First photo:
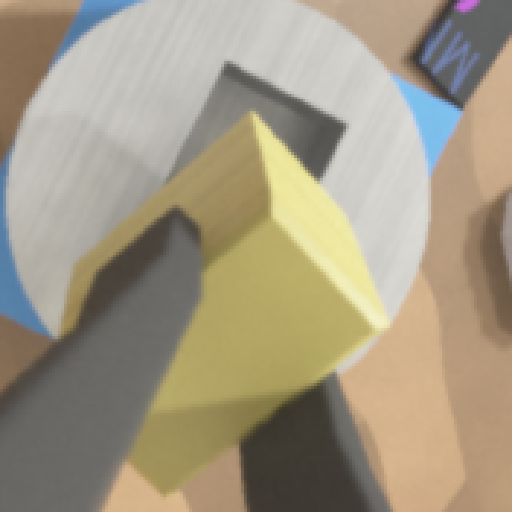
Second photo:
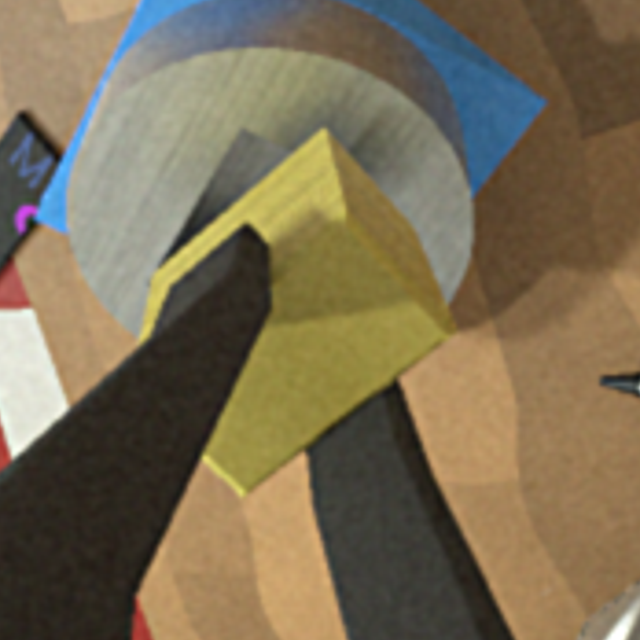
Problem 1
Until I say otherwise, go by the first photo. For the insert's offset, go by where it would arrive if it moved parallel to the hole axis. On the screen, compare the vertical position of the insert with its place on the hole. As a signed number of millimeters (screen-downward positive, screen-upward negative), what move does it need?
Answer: -5.6 mm

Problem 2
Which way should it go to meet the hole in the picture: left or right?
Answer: Right

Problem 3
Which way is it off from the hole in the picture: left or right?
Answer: Left

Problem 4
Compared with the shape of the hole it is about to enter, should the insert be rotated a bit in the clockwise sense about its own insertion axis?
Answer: No

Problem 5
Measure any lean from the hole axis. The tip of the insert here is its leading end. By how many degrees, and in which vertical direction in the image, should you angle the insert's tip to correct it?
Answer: 16° down

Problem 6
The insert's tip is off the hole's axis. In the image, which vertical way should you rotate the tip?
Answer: Down

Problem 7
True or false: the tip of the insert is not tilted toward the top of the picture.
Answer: False

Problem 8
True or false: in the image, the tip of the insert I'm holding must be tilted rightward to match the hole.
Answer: False

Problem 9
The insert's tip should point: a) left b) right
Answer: a

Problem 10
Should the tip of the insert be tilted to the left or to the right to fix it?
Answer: The tip should be tilted to the left.
